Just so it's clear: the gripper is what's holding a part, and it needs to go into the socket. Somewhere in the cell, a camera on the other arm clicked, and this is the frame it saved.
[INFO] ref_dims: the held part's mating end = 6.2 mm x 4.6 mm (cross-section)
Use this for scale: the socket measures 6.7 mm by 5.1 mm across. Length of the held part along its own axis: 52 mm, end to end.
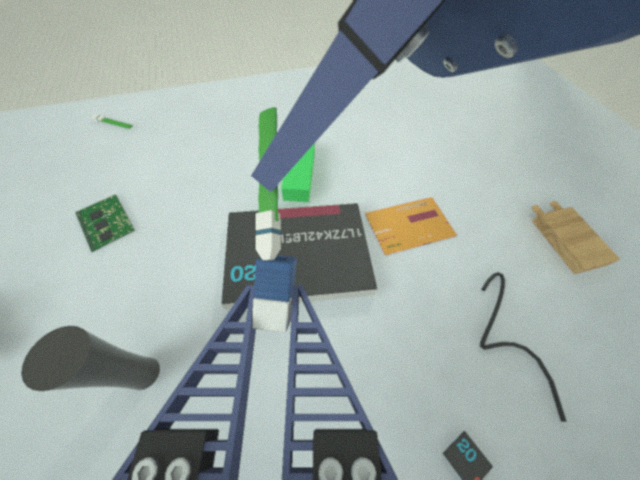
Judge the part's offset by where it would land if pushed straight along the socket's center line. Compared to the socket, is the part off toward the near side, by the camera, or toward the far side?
Toward the near side, 5.5 mm.
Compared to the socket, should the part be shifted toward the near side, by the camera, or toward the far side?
Toward the far side, 5.5 mm.
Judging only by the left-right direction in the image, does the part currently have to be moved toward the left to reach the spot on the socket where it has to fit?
No
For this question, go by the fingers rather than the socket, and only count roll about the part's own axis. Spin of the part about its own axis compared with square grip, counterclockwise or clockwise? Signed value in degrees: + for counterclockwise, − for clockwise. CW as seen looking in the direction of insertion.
-22
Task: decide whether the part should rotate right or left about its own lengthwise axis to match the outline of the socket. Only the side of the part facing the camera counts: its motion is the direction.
right
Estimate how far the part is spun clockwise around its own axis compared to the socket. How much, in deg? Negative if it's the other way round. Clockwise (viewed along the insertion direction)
+24
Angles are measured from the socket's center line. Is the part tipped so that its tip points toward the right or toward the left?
Its tip points toward the right.
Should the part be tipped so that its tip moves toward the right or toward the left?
Its tip should move toward the left.
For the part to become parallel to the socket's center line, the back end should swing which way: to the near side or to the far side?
near side
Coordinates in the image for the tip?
(268, 259)
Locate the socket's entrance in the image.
(277, 258)
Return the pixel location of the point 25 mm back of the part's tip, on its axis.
(268, 184)
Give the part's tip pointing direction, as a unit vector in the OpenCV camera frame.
[0.04, 0.98, -0.18]
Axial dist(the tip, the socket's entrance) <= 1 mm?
yes
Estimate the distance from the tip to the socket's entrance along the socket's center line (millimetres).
0.8 mm
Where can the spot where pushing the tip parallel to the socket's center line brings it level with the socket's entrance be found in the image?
(268, 262)
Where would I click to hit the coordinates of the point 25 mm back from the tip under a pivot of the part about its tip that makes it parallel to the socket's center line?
(273, 179)
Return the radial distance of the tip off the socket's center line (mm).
6.2 mm
